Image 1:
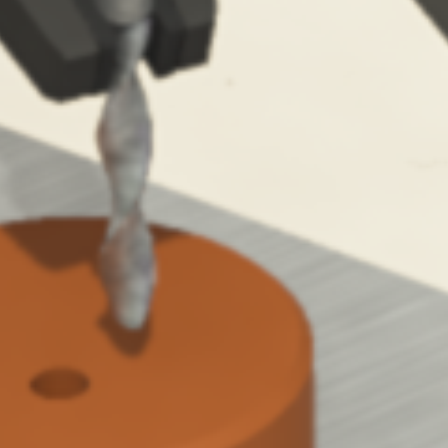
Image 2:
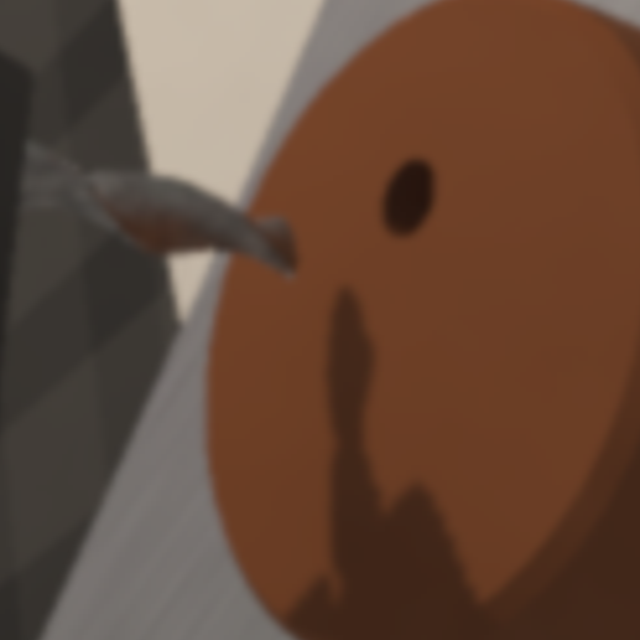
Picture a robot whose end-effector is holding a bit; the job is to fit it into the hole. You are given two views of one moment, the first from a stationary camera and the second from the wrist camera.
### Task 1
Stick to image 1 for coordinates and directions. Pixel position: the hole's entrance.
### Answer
(59, 383)
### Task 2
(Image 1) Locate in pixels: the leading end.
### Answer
(127, 315)
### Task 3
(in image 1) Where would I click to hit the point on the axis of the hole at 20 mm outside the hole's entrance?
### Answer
(50, 208)
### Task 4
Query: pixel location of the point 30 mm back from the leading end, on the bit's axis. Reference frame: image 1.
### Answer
(123, 41)
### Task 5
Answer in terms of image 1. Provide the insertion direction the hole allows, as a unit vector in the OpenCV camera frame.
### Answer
[0.00, 0.75, 0.67]
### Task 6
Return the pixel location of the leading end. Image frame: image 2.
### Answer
(284, 247)
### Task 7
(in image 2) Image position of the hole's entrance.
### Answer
(408, 198)
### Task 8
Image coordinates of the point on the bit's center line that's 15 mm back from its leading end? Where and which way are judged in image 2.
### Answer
(110, 201)
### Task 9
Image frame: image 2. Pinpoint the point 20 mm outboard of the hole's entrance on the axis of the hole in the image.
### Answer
(183, 124)
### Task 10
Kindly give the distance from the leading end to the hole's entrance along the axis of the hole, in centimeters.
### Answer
0.58 cm
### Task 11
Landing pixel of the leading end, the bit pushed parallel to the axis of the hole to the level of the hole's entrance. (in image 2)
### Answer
(346, 266)
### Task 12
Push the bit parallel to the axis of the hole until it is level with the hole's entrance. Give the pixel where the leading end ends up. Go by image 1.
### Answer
(129, 365)
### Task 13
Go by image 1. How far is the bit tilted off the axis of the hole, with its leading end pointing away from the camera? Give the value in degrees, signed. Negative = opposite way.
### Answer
-1
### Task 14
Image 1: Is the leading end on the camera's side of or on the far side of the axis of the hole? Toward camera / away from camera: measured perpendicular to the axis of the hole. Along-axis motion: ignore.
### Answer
Far side
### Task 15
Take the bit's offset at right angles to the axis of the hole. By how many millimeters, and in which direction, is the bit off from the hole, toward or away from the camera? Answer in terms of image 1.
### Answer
3.0 mm away from the camera
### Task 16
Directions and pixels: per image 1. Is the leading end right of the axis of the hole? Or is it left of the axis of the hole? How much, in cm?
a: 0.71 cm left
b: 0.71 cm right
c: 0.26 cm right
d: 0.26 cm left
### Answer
b
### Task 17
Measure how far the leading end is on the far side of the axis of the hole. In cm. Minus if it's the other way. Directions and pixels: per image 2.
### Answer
0.46
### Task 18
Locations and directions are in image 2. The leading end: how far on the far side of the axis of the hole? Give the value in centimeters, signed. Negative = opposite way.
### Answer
0.46
